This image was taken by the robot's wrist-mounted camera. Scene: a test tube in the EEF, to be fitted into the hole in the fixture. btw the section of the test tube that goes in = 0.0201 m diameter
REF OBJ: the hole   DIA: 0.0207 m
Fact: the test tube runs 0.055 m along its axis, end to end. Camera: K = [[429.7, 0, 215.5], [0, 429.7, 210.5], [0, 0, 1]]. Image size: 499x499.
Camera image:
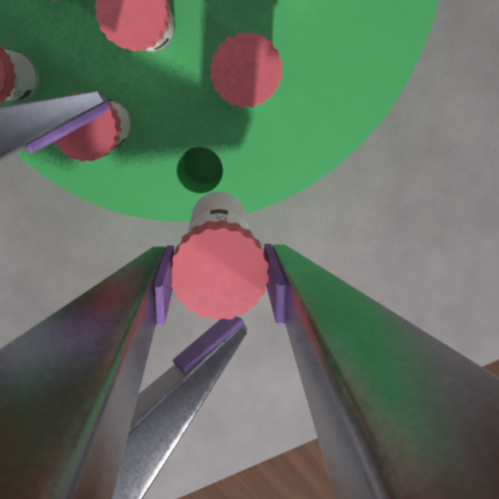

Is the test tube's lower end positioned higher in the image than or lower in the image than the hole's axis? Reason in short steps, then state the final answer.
Tip at (218, 217), hole at (199, 170)
Gap along the axis ≈ 31.8 mm
Pushed straight in, it lands at (223, 198)
Its miss has a component of 28.2 px down in the image
Scale that way ≈ 2.22 px/mm
Offset = 28.2 / 2.22 = 12.7 mm
So: Lower
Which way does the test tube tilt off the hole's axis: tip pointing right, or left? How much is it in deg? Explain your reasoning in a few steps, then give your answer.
Tip at (218, 217)
50 mm back along its center line: (219, 268)
If it were straight, that would be at (205, 266)
The difference has a component of 13.9 px right
At about 3.79 px/mm, that's 13.9 / 3.79 = 3.7 mm
Its back end leans asin(3.7 / 50) = 4° that way, so its tip points left
So: Left, 4°
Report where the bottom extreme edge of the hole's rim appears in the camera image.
(199, 193)
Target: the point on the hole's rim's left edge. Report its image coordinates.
(176, 170)
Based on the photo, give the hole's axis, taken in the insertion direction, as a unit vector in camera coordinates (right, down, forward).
[0.07, -0.24, 0.97]
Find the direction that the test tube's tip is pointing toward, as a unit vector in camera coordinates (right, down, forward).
[0.00, -0.26, 0.97]
